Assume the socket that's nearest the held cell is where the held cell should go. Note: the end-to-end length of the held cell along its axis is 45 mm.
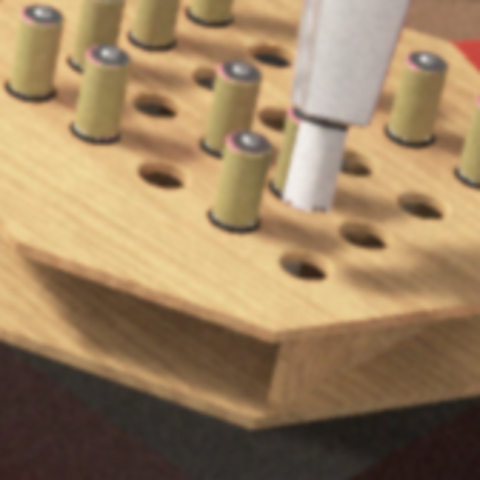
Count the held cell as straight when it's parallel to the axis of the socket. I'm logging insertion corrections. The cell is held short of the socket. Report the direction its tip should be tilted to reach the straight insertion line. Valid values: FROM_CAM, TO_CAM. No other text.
FROM_CAM

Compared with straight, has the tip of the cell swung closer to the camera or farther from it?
closer

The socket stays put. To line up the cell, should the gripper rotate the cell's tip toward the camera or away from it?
Rotate the tip 25° away from the camera.

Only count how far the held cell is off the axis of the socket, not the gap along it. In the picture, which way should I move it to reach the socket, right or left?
right

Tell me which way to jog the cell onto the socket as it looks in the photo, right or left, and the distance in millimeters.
Right, 3 millimeters

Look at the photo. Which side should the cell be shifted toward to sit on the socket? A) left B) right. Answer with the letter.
B
